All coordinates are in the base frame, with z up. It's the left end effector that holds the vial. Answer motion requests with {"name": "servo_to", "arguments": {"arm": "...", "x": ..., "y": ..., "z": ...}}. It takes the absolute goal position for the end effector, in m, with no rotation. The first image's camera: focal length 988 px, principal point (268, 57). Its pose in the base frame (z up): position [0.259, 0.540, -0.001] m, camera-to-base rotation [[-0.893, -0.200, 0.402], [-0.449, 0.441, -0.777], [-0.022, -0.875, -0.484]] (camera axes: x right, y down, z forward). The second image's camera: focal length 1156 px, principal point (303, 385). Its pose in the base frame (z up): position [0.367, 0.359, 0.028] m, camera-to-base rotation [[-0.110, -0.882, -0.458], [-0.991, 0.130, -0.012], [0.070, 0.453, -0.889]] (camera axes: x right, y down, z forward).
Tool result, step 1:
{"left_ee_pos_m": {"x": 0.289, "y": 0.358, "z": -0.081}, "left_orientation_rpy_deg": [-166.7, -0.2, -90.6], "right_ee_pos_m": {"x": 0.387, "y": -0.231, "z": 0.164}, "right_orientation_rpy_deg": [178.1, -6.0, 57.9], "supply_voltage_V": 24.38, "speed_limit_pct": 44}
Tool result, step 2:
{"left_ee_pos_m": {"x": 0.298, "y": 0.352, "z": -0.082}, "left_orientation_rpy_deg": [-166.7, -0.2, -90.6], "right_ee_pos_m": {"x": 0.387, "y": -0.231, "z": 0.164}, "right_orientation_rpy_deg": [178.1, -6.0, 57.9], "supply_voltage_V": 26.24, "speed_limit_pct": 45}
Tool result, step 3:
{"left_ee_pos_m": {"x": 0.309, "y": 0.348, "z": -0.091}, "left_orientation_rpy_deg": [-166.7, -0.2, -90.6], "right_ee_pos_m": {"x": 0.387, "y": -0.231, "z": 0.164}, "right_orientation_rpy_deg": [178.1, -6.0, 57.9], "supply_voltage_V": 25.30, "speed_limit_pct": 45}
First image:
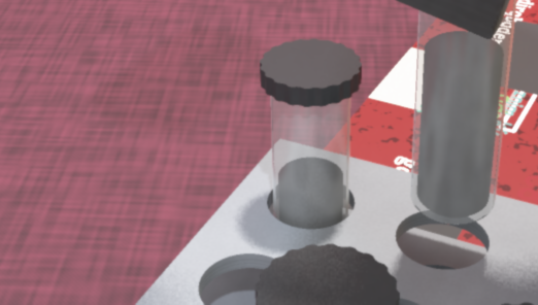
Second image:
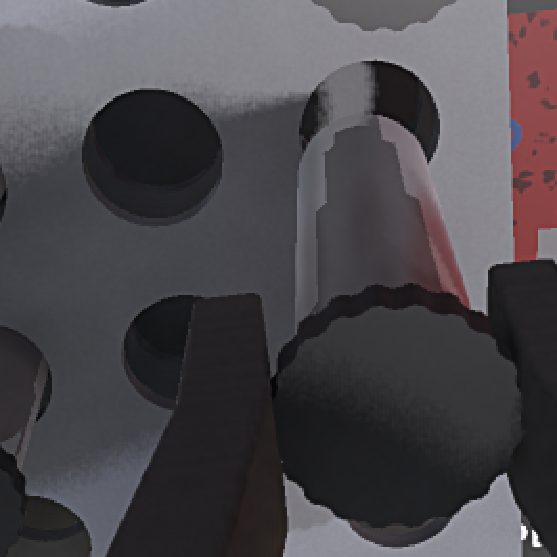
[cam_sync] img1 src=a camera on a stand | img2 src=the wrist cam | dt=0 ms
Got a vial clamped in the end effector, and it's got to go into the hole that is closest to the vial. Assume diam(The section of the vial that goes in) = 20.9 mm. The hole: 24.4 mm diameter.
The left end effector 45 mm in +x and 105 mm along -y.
{"name": "servo_to", "arguments": {"arm": "left", "x": 0.354, "y": 0.243, "z": -0.091}}
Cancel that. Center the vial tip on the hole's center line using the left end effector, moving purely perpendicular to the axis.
{"name": "servo_to", "arguments": {"arm": "left", "x": 0.312, "y": 0.345, "z": -0.091}}
